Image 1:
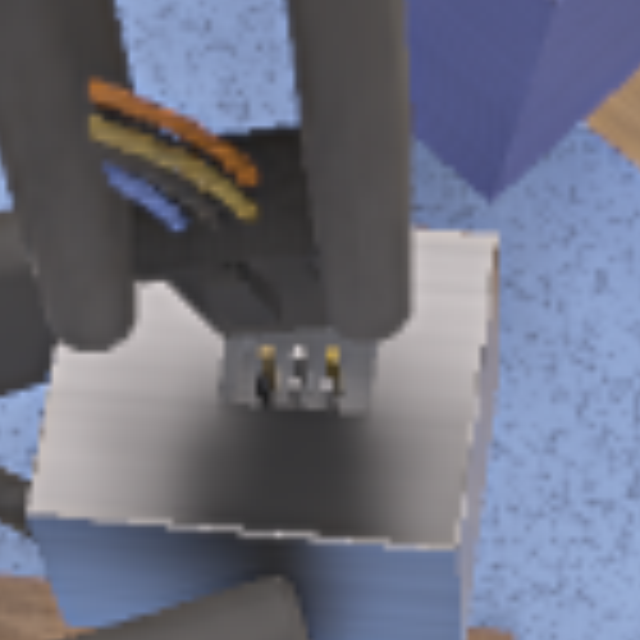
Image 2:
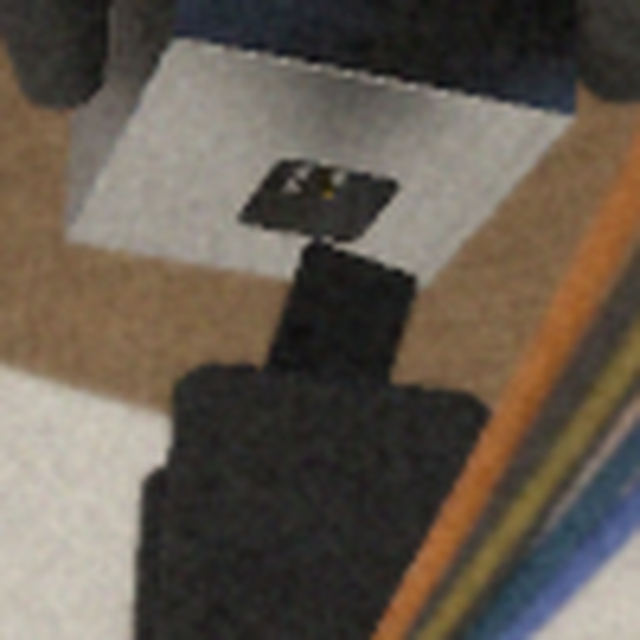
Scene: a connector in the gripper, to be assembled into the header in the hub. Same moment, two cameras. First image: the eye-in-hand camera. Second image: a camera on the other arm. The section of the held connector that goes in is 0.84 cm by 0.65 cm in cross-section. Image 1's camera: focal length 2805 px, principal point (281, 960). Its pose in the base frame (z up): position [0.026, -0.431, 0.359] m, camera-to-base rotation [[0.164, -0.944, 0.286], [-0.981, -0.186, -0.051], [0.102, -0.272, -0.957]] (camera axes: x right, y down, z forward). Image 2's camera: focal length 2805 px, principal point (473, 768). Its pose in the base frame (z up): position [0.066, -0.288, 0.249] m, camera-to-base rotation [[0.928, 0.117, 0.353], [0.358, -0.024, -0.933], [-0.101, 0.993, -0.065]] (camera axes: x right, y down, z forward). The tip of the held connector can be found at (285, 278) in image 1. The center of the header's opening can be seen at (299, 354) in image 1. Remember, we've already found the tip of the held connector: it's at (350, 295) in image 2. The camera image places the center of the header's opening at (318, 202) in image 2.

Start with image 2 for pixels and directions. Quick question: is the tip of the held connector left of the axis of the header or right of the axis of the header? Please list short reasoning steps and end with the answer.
Tip at (350, 295), header at (318, 202)
Gap along the axis ≈ 5.4 mm
Pushed straight in, it lands at (354, 204)
Its miss has a component of 36.5 px right
Scale that way ≈ 18.27 px/mm
Offset = 36.5 / 18.27 = 2.0 mm
Answer: right
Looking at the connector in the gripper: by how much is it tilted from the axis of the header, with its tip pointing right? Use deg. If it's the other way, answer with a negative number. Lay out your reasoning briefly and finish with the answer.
Tip at (350, 295)
10 mm back along its center line: (300, 446)
If it were straight, that would be at (342, 469)
The difference has a component of 42.7 px left
At about 18.83 px/mm, that's 42.7 / 18.83 = 2.3 mm
Its tail end leans asin(2.3 / 10) = 13° that way, so its tip points right
Answer: 13
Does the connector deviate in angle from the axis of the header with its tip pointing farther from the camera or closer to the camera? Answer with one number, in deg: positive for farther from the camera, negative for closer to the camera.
11
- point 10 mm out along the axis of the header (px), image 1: (286, 264)
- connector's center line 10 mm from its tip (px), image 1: (243, 226)
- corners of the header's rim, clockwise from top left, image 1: (232, 295), (383, 307), (367, 414), (215, 401)
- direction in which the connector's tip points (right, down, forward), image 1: [0.23, 0.04, 0.97]
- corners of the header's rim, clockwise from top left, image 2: (278, 156), (406, 181), (355, 245), (232, 223)
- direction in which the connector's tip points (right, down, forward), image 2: [0.24, -0.87, 0.43]
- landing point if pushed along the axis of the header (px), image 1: (292, 325)
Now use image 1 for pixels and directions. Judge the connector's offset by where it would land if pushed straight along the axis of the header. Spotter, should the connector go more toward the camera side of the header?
Yes
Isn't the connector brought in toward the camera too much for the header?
No
